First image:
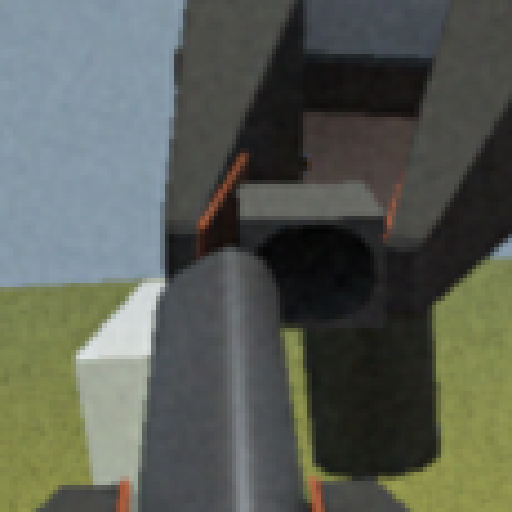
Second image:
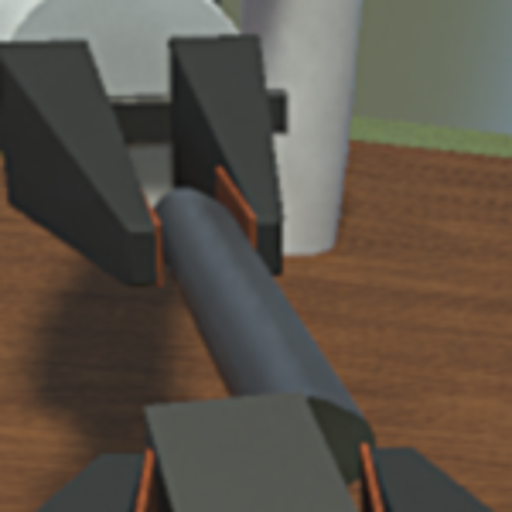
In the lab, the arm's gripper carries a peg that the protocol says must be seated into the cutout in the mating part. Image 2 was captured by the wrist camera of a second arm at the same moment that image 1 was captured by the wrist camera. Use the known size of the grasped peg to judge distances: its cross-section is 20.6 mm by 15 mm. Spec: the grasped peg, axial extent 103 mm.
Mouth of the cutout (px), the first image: (313, 273)
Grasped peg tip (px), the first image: (216, 305)
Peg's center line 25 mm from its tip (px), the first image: (216, 354)
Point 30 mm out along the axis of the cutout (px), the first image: (324, 309)
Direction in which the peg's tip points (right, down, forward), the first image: [-0.03, -0.46, 0.89]
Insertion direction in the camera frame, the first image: [-0.02, -0.37, 0.93]
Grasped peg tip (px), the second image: (317, 446)
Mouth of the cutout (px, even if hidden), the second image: (223, 448)
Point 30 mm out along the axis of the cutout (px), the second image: (187, 347)
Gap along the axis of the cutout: 4 mm
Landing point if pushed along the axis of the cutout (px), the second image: (323, 459)
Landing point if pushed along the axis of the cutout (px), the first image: (216, 300)
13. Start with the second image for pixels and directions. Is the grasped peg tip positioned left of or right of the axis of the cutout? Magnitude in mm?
14 mm right
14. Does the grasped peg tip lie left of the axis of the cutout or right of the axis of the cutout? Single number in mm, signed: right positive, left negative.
14
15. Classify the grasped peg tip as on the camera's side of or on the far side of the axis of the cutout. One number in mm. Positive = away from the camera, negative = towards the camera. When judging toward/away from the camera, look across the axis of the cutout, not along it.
9
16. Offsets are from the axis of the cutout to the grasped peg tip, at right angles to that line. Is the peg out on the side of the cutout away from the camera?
Yes
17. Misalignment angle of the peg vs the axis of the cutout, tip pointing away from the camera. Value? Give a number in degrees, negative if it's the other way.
-5
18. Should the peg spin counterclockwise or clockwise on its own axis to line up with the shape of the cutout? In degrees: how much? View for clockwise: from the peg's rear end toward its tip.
31° clockwise
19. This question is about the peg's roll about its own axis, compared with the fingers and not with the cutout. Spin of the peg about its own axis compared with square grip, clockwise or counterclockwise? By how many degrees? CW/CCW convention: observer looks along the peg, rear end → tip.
31° counterclockwise
